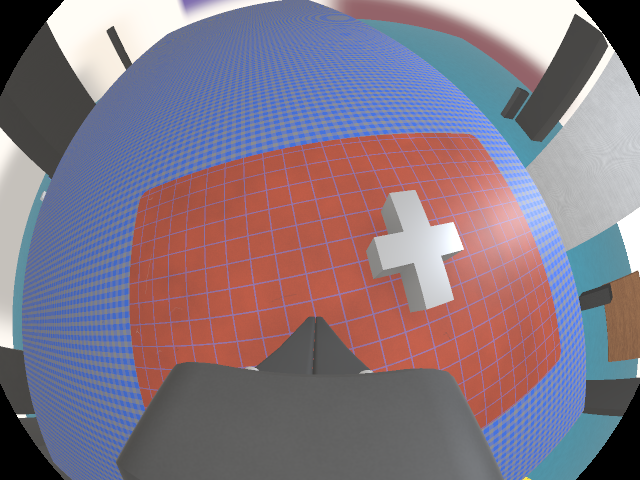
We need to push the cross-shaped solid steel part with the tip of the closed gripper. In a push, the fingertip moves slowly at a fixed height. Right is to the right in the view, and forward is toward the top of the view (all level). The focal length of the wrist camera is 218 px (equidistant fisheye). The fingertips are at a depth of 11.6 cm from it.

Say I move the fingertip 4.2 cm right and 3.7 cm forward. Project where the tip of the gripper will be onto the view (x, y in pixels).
(384, 255)

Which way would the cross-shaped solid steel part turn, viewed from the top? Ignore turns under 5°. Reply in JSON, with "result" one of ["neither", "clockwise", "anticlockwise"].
{"result": "clockwise"}

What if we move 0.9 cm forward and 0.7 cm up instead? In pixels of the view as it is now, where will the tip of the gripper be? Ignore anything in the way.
(314, 302)

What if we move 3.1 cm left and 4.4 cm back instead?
(261, 391)

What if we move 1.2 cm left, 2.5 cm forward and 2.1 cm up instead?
(290, 267)

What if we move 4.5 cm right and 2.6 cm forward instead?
(390, 273)
